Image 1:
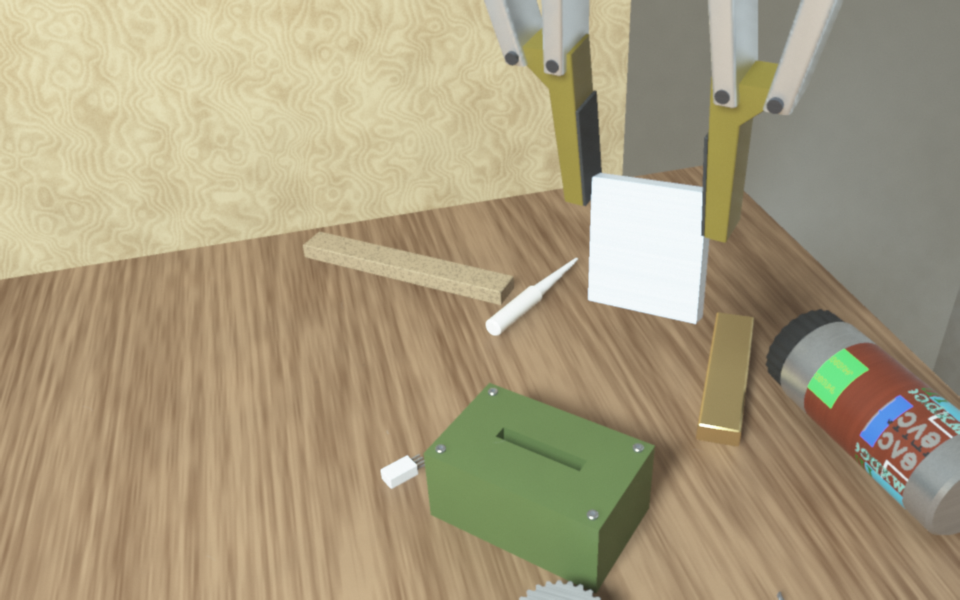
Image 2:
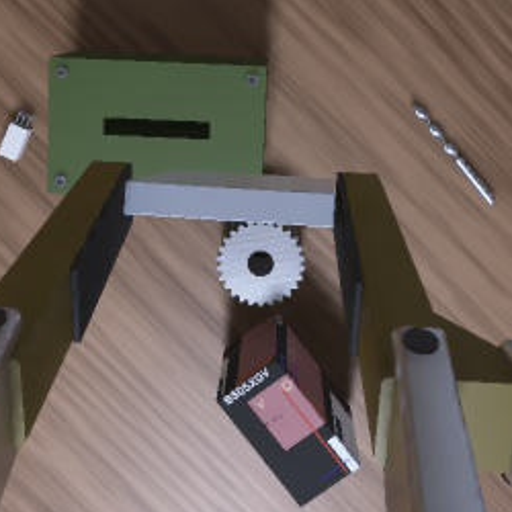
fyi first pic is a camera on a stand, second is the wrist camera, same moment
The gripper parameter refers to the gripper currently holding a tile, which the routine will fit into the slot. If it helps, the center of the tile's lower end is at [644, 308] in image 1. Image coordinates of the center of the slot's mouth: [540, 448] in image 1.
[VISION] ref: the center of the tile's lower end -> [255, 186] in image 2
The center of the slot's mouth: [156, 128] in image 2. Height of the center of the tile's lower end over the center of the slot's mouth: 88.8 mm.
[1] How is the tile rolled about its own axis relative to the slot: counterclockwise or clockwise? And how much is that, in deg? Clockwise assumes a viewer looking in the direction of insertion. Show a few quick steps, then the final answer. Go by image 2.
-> Across its leading end, its midline runs from [255, 198] to [256, 174]
Matched to the slot, that would run from [255, 198] to [256, 174]
So it's rolled about 0°
Answer: 0°
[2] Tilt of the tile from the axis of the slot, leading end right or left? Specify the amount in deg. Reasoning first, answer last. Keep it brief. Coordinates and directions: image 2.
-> Leading end at [255, 186]
30 mm back along its center line: [239, 196]
If it were straight, that would be at [250, 223]
The difference has a component of 11.3 px left
At about 4.52 px/mm, that's 11.3 / 4.52 = 2.5 mm
Its back end leans asin(2.5 / 30) = 5° that way, so its leading end points right
Answer: Right, 5°
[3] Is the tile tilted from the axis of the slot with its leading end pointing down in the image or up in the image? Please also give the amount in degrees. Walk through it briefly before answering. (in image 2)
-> Leading end at [255, 186]
30 mm back along its center line: [239, 196]
If it were straight, that would be at [250, 223]
The difference has a component of 26.3 px up in the image
At about 4.41 px/mm, that's 26.3 / 4.41 = 6.0 mm
Its back end leans asin(6.0 / 30) = 12° that way, so its leading end points down in the image
Answer: Down, 12°
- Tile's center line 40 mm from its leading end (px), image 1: [650, 202]
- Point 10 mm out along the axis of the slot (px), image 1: [540, 431]
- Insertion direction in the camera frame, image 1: [0.05, 0.82, 0.58]
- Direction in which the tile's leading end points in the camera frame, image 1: [0.02, 0.92, 0.39]
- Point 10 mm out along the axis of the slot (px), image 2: [151, 133]
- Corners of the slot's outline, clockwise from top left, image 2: [103, 117], [210, 121], [209, 139], [103, 134]
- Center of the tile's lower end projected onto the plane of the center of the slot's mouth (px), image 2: [263, 125]
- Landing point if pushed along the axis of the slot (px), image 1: [631, 479]
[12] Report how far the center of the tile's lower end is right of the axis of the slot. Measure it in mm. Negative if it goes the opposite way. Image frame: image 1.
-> 39.4
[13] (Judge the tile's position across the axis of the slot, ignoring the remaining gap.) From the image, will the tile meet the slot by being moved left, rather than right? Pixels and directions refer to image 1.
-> Yes
